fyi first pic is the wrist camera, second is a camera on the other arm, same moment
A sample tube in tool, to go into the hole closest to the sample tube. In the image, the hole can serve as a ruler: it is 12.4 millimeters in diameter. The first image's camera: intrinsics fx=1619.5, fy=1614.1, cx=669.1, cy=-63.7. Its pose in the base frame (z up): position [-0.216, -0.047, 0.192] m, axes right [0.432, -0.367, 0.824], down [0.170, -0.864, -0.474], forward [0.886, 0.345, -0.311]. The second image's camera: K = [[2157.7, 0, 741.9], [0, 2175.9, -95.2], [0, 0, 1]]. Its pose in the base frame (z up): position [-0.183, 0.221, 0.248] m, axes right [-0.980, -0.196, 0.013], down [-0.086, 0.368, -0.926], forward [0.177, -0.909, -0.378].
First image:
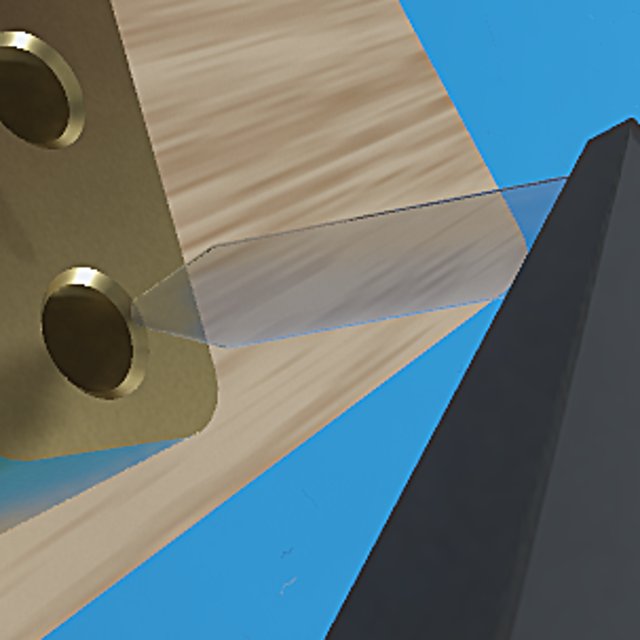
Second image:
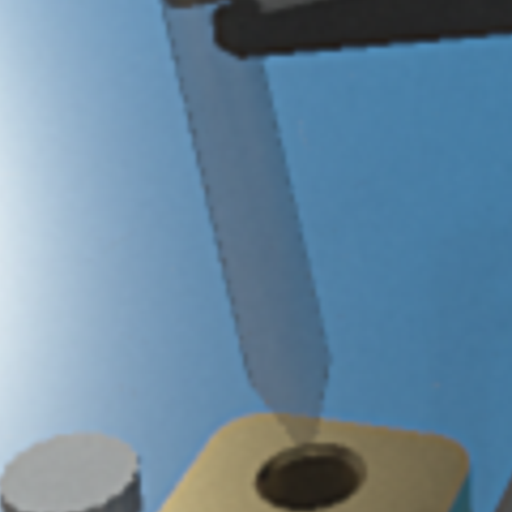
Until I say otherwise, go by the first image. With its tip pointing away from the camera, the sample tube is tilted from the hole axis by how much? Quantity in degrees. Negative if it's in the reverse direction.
-10

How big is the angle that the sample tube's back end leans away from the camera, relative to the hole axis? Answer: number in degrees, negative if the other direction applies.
10
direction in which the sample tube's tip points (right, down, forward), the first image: [-0.97, 0.21, 0.14]
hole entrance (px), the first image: (96, 332)
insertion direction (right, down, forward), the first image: [-0.82, 0.47, 0.31]
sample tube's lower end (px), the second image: (306, 440)
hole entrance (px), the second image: (311, 476)
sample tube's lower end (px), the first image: (137, 312)
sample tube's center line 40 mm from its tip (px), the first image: (497, 243)
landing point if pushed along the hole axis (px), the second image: (308, 475)
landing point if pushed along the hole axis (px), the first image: (99, 333)
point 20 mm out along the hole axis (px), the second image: (301, 348)
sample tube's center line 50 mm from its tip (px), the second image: (221, 73)
